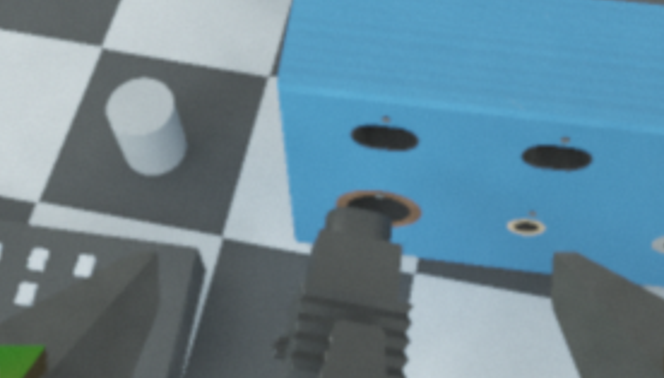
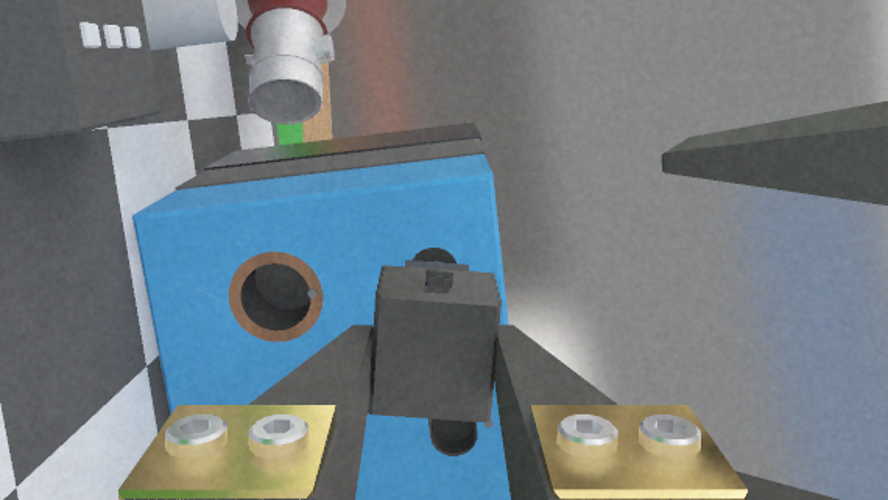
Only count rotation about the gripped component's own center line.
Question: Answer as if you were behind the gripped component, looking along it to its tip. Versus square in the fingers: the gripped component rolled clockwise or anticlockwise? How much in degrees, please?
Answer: Clockwise, 4°

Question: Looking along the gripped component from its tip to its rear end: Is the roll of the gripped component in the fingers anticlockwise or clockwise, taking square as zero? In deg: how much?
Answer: Anticlockwise, 4°

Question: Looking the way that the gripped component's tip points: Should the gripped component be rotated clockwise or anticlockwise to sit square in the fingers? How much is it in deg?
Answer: Anticlockwise, 4°
